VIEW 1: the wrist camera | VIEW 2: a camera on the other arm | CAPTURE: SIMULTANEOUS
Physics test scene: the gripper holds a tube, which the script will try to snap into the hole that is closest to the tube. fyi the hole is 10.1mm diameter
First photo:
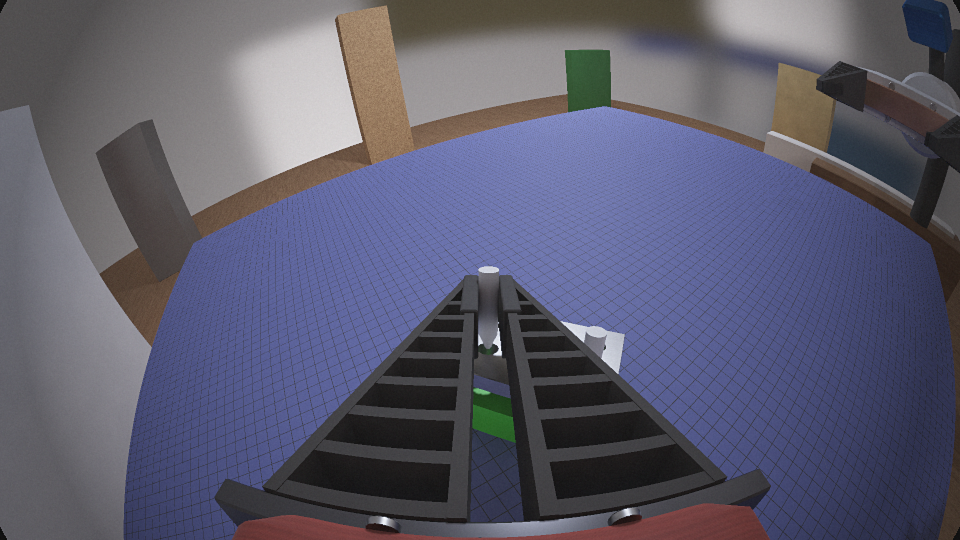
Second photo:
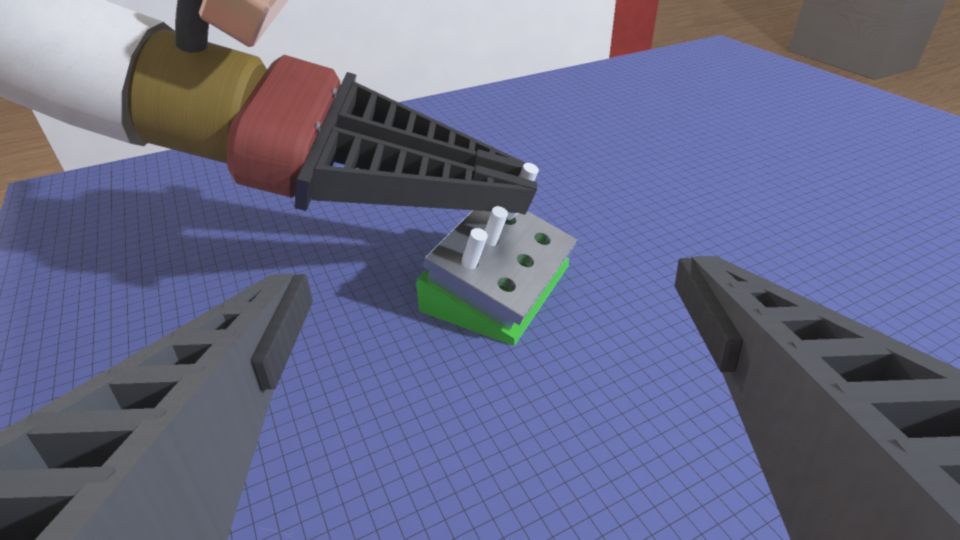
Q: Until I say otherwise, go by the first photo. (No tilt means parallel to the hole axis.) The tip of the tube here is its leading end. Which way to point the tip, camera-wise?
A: Away from the camera.

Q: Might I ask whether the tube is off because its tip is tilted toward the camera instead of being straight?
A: Yes

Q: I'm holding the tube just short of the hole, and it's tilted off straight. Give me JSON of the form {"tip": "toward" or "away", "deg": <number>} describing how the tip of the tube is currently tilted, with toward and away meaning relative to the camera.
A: {"tip": "toward", "deg": 1.8}
